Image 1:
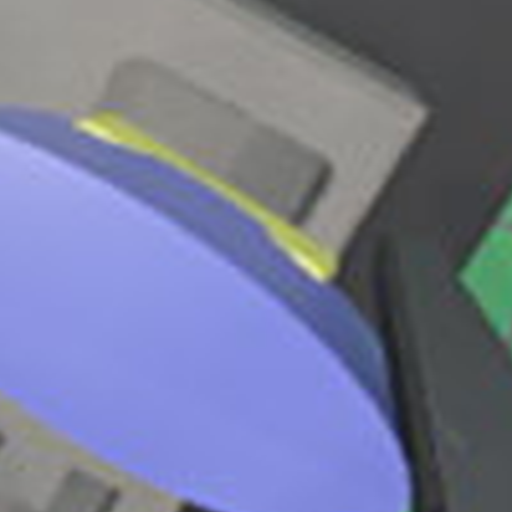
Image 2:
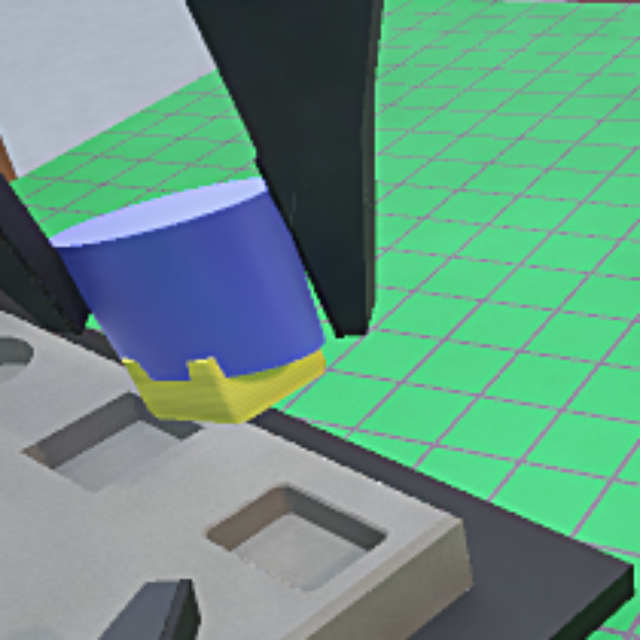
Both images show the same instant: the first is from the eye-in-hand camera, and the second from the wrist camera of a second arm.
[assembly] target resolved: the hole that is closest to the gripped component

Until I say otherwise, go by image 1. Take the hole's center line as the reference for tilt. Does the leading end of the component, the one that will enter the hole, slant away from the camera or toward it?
away
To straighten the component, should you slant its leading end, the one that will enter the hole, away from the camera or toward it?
toward
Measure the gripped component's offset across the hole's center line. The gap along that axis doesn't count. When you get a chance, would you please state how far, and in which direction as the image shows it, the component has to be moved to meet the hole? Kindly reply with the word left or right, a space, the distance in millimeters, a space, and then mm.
right 2 mm
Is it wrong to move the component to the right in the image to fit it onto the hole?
No
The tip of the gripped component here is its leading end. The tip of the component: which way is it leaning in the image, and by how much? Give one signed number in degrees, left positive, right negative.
-14°
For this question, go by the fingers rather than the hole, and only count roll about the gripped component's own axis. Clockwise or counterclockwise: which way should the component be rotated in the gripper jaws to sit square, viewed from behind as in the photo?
Counterclockwise
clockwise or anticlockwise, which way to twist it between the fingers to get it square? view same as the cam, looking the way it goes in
anticlockwise
